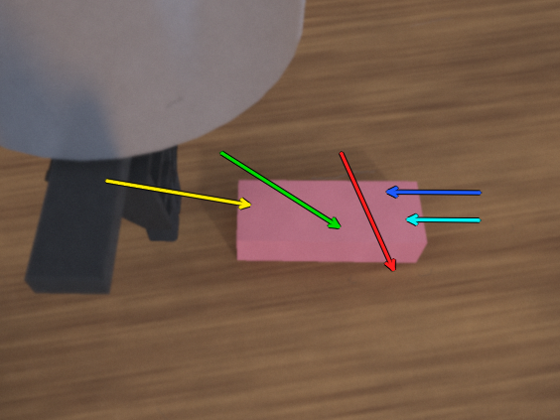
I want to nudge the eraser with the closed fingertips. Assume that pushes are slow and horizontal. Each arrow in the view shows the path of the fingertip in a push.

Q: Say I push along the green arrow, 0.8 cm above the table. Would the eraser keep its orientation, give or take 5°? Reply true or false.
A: false
